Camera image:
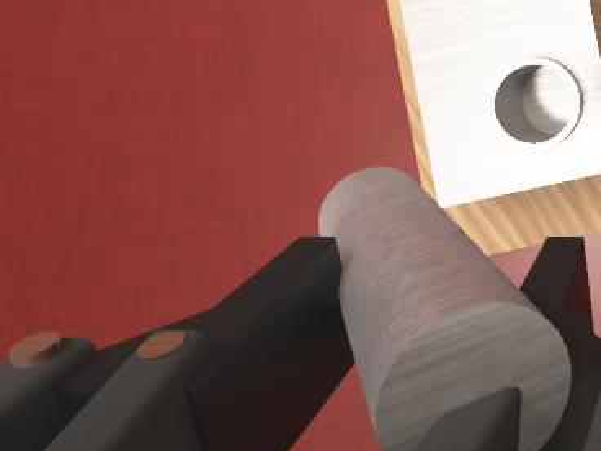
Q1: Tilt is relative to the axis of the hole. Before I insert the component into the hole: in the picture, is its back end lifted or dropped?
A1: Dropped
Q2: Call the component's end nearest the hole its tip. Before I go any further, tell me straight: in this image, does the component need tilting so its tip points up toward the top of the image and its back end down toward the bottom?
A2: No
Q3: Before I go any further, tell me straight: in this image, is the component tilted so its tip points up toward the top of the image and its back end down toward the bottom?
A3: Yes
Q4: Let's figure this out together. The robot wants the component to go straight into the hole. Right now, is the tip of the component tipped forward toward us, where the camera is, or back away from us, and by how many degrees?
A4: Back away from us, 32.5 degrees.
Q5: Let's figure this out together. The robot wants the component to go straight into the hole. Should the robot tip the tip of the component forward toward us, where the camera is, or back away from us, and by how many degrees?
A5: Forward toward us, 32.5 degrees.
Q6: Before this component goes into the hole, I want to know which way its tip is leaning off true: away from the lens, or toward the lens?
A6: Away from the lens
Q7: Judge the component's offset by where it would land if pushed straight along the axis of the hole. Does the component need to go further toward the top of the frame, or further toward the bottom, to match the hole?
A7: Further toward the top
